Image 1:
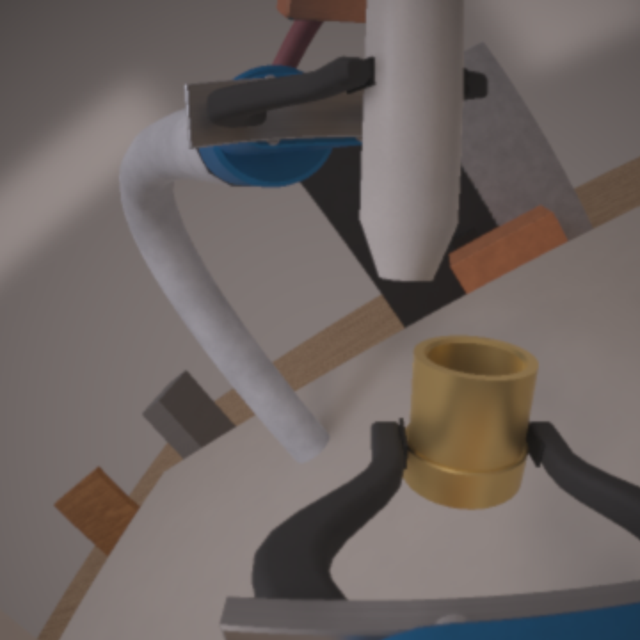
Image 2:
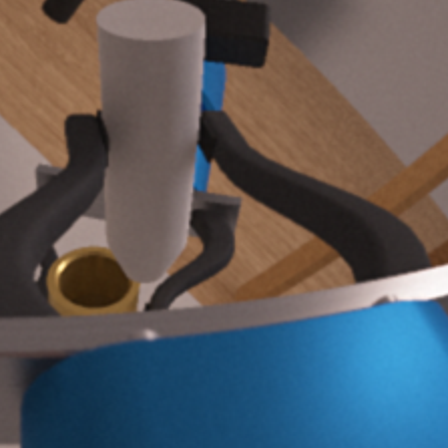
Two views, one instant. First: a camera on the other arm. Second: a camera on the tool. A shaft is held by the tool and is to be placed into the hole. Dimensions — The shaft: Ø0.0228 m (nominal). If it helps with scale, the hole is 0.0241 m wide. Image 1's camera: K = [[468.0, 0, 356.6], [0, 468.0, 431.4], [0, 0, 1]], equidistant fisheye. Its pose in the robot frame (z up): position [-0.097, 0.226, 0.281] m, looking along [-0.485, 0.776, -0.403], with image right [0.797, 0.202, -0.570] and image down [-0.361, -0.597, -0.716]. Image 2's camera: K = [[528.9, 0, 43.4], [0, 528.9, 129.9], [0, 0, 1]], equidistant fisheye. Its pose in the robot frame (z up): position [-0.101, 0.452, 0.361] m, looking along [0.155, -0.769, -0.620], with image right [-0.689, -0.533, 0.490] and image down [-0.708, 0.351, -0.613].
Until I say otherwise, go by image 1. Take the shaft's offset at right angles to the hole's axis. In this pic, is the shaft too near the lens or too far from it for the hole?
Too far

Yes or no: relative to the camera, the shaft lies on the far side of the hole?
Yes

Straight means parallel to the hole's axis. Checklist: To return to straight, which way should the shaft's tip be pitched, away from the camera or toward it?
The tip should be pitched 4° away from the camera.

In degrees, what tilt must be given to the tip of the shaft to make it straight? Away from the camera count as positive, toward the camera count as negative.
+4°
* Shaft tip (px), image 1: (406, 277)
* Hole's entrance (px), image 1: (476, 355)
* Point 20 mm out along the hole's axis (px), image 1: (484, 274)
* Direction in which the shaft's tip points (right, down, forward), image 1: [-0.03, 0.90, 0.44]
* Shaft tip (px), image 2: (145, 266)
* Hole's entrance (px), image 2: (93, 278)
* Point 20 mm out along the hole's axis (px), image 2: (94, 235)
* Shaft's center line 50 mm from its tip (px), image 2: (150, 127)
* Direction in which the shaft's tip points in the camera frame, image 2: [0.10, 0.82, 0.57]
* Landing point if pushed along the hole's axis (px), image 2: (140, 303)
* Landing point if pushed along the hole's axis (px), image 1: (403, 344)

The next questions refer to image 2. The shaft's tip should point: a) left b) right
a
